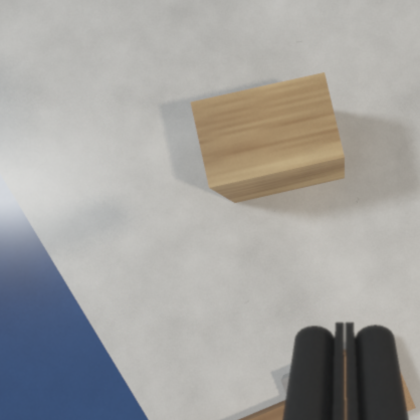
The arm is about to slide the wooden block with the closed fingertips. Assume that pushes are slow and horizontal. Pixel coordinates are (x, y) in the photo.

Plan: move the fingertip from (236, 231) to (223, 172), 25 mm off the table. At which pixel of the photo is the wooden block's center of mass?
(275, 144)

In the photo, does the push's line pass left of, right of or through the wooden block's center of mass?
Left of it

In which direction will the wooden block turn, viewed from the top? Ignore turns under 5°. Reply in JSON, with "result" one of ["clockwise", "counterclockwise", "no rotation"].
{"result": "clockwise"}
